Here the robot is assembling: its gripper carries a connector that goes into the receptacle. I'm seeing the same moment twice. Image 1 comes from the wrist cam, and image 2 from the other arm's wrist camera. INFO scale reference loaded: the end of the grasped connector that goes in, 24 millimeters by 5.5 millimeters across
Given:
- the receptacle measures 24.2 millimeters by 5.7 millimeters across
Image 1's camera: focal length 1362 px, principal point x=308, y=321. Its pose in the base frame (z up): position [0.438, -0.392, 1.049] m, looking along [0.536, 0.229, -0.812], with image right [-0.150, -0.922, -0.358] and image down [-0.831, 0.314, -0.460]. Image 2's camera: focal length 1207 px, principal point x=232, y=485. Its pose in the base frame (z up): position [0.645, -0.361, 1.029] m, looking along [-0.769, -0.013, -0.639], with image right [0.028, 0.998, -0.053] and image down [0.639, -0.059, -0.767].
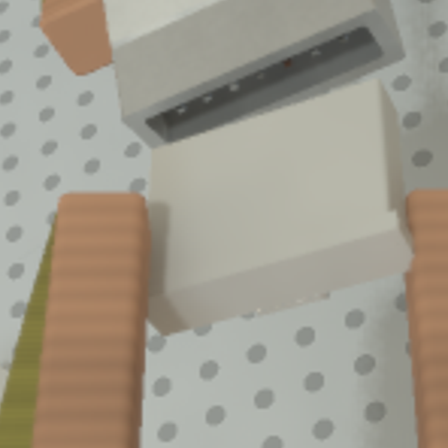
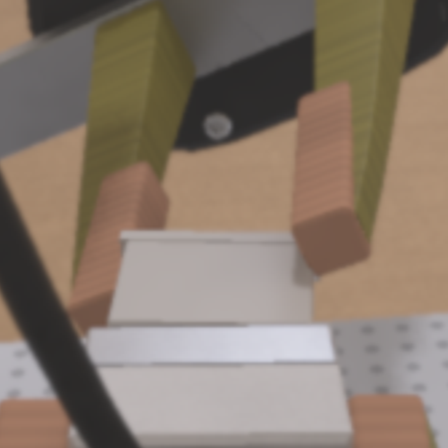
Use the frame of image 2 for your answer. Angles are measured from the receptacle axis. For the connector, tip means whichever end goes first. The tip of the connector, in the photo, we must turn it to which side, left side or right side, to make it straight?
right

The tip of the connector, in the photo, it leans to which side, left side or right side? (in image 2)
left

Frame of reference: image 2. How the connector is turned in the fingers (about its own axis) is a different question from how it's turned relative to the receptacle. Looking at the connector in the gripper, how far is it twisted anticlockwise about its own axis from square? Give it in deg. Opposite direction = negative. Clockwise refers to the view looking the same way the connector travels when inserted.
24

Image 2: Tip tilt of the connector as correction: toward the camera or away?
As correction, the tip should be tilted 12° toward the camera.

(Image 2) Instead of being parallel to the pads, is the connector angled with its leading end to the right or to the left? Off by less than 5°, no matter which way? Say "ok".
ok

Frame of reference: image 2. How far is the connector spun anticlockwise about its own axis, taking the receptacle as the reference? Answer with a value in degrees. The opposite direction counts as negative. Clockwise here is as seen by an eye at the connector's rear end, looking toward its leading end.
-1

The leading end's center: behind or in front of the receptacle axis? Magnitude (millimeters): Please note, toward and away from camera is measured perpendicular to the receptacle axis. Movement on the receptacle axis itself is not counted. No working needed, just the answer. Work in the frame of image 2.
0.0 mm

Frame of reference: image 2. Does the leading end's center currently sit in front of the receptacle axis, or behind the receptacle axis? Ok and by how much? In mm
0.0 mm
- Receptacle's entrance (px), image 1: x=263, y=88
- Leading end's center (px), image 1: x=272, y=130
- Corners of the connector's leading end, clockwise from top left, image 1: x=149, y=147, x=379, y=75, x=399, y=113, x=175, y=181
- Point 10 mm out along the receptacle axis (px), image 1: x=281, y=172
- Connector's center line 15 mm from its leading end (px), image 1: x=274, y=252
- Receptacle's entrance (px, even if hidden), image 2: x=210, y=363
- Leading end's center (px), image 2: x=209, y=342
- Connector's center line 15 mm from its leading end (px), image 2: x=219, y=268
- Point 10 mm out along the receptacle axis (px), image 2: x=209, y=324
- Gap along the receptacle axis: 5.2 mm
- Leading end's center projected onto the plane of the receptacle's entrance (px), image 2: x=210, y=362
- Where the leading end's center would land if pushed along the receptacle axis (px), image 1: x=263, y=88

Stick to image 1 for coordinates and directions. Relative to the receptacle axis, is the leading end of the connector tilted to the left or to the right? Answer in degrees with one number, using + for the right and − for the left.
9
